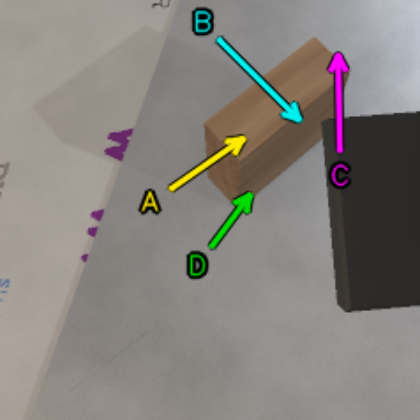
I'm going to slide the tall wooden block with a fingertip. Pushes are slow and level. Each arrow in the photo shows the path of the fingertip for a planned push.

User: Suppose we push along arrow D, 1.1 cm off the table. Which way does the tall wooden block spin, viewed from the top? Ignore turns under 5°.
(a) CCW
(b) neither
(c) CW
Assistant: b
